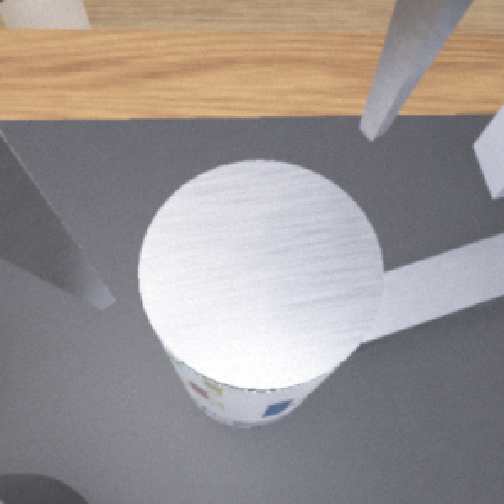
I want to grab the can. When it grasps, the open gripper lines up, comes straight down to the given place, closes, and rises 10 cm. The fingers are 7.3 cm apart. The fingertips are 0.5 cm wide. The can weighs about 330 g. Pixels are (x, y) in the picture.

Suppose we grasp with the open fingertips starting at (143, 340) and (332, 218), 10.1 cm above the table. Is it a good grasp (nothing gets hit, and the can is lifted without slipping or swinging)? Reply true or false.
true
